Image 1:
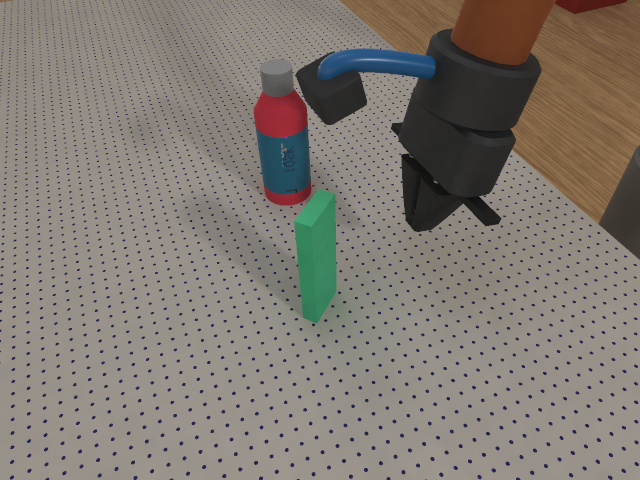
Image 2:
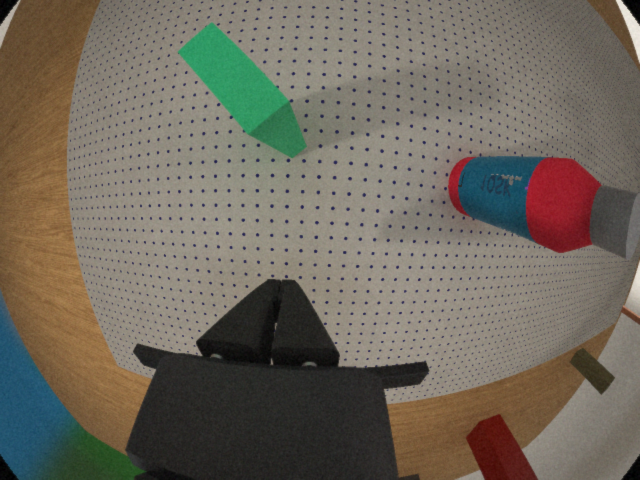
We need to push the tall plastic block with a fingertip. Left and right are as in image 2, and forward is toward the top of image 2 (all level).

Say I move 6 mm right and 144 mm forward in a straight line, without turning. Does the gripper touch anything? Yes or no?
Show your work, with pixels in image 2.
Path of the gripper's tip: (282, 291) to (290, 34)
Height above the table: 50 mm to 50 mm
After 67 mm, a finger hits the tall plastic block at (281, 151).
Answer: Yes
